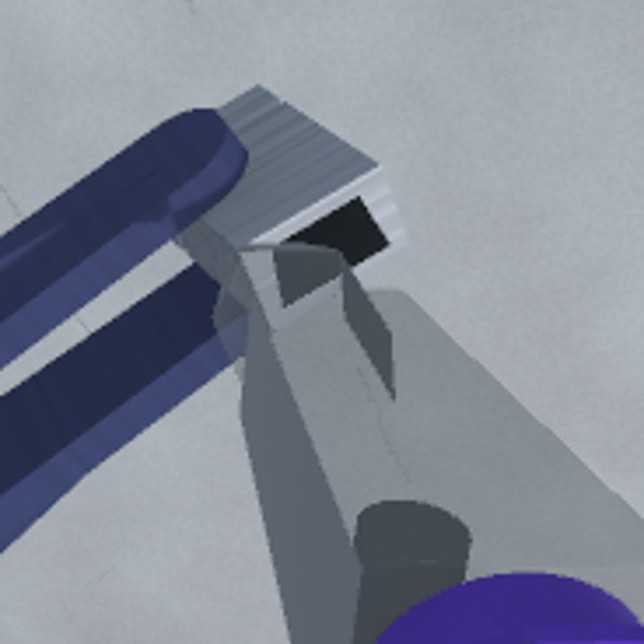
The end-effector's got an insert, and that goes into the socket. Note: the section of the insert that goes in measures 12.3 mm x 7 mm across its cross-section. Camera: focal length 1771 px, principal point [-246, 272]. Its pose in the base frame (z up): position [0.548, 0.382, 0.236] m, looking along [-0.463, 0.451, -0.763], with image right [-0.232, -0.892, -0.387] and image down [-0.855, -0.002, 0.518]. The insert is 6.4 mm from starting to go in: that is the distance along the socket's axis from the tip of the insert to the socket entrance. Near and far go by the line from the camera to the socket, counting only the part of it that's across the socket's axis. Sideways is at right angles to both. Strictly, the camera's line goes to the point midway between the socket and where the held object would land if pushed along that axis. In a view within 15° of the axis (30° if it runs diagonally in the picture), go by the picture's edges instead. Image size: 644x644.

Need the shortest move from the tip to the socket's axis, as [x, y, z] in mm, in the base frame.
[-5.0, -7.3, -5.6]
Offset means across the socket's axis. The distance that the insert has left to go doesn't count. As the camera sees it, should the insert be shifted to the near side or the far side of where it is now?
the far side
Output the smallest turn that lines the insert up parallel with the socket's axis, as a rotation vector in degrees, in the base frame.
[15, -2, -2]
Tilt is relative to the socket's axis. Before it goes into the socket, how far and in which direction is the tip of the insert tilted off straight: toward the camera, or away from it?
11° away from the camera
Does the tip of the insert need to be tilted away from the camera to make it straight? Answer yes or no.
no
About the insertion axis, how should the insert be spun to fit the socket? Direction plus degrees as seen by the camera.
CCW 26°
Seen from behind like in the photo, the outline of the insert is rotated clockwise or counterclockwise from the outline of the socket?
clockwise
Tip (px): [269, 261]
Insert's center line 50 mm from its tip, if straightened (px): [615, 549]
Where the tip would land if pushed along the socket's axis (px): [237, 235]
